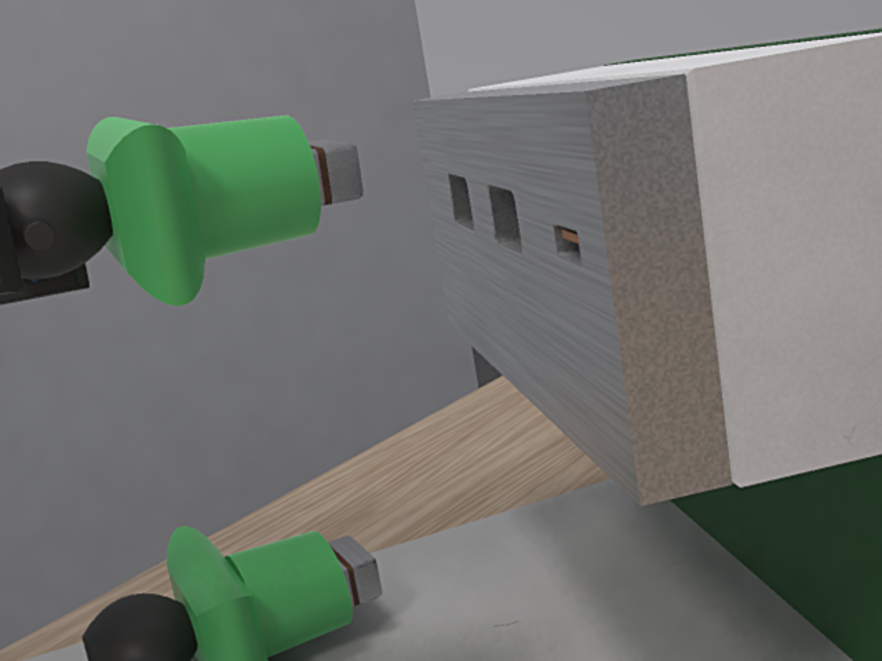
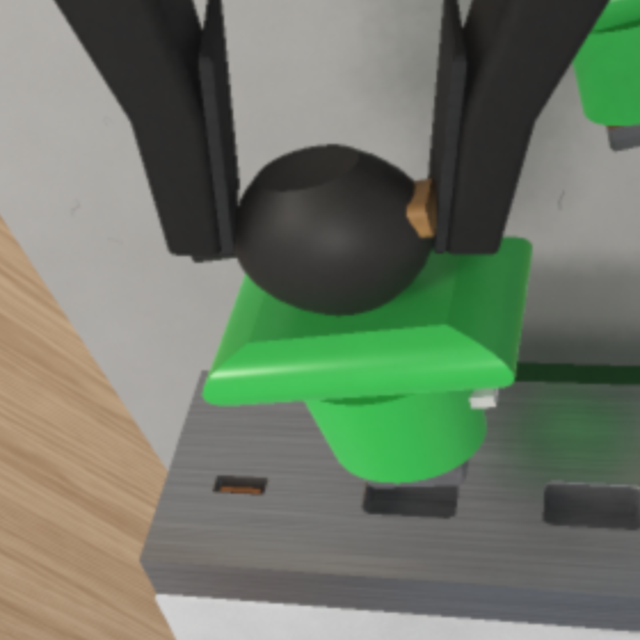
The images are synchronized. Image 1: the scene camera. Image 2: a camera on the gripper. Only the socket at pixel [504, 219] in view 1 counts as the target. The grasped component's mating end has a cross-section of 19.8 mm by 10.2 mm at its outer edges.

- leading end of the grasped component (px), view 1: (344, 167)
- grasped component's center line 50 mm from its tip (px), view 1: (71, 213)
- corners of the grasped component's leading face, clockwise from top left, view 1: (326, 139), (356, 144), (364, 197), (333, 189)
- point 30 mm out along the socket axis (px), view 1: (349, 248)
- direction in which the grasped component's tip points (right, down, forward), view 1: [0.92, -0.21, 0.34]
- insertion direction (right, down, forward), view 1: [0.97, -0.20, 0.15]
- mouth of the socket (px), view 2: (410, 494)
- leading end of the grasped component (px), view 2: (420, 467)
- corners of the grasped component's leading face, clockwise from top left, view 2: (379, 449), (470, 445), (464, 485), (370, 488)
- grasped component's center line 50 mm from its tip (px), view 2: (343, 264)
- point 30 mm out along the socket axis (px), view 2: (403, 403)
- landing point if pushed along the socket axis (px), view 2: (425, 548)
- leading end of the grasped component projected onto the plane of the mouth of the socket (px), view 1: (486, 142)
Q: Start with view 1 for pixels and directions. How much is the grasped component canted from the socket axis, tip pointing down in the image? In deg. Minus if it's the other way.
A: 0
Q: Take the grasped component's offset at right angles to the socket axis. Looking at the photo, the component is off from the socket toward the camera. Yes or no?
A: No
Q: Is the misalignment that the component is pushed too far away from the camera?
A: Yes
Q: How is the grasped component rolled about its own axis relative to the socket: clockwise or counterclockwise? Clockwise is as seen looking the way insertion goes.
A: clockwise
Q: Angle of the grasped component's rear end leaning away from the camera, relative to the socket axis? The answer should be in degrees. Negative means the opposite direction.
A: -11
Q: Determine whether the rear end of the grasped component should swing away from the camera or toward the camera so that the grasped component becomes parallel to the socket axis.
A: away
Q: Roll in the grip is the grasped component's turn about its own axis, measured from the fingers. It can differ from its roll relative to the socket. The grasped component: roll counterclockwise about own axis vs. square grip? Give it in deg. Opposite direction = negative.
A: -12
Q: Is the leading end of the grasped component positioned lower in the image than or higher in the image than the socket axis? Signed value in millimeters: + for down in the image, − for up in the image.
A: -15
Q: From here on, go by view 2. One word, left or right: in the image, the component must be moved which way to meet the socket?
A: left
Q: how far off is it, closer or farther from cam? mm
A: closer, 15 mm
